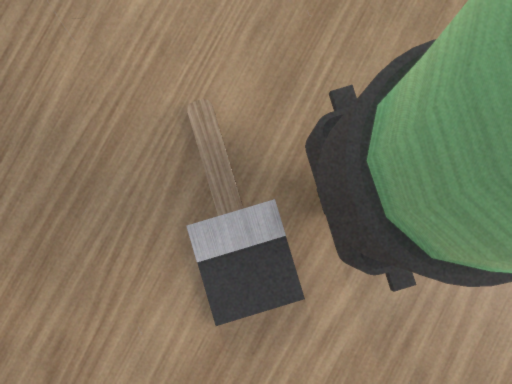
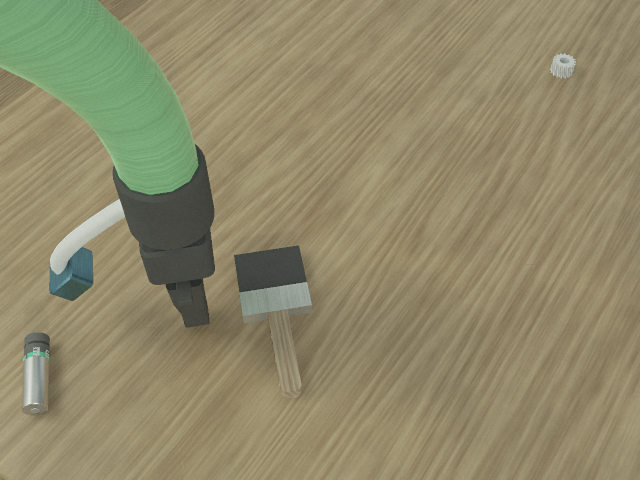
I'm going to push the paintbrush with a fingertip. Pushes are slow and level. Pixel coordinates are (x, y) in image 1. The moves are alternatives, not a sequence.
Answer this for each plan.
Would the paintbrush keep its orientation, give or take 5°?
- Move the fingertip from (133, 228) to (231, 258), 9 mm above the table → No
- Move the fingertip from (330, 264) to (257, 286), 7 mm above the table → No
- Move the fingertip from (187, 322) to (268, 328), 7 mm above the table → No
